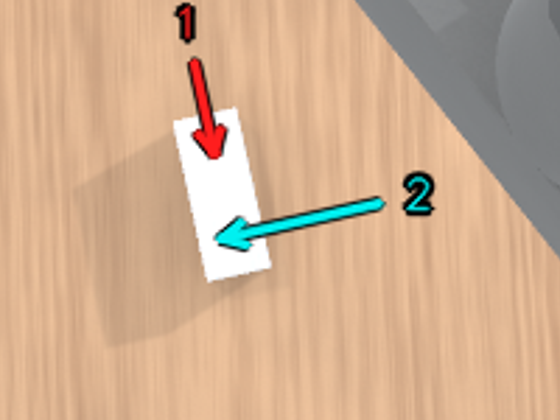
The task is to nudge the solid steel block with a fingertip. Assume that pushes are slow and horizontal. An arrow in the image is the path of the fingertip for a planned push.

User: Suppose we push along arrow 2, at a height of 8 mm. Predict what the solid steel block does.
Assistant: It slides, and turns clockwise by about 40° (seen from above).
